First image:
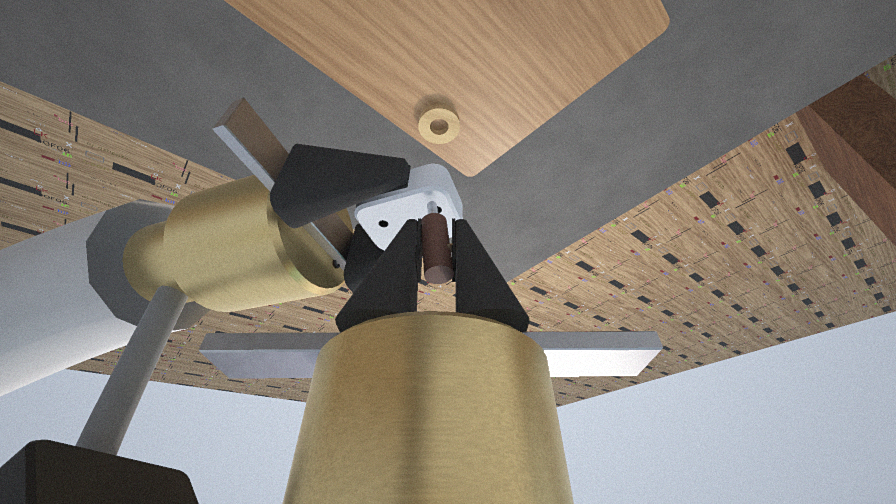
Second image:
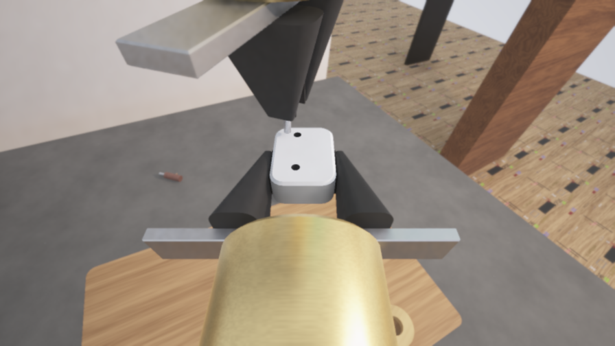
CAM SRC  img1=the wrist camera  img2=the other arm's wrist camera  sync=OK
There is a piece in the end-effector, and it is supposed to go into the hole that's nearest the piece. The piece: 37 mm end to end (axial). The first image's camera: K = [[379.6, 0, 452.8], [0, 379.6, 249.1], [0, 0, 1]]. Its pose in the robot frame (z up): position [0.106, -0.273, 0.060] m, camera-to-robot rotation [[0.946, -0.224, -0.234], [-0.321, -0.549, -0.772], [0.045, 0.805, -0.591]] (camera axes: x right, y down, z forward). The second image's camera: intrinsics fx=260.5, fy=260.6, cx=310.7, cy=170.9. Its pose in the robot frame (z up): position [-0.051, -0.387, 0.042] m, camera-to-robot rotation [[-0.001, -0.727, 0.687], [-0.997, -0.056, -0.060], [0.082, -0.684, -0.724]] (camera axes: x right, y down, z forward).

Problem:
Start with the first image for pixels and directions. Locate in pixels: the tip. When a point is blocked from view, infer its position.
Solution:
(431, 204)
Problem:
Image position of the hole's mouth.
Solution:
(436, 210)
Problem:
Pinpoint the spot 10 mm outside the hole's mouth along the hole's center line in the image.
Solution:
(436, 226)
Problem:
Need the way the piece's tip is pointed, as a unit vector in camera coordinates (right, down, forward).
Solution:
[-0.11, -0.74, 0.66]
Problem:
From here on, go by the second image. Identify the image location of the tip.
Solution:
(287, 131)
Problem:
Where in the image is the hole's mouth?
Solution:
(297, 134)
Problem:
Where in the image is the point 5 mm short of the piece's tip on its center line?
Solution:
(287, 124)
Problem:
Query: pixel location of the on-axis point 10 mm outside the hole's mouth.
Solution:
(296, 120)
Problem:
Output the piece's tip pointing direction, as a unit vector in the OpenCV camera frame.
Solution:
[-0.01, 0.75, 0.66]
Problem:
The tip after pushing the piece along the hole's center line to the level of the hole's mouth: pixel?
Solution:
(287, 134)
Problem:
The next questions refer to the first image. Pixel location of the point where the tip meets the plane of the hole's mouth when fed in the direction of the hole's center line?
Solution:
(432, 201)
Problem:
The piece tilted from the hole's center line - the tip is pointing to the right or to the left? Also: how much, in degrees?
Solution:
left, 5°
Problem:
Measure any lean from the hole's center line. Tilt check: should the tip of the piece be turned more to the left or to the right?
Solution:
right
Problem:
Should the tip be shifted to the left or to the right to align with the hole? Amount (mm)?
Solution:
right, 2.1 mm
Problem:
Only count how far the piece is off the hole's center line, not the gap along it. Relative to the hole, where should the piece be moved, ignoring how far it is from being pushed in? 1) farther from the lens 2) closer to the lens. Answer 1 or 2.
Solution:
1
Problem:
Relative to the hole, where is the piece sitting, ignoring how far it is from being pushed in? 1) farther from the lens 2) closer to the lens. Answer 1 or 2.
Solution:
2
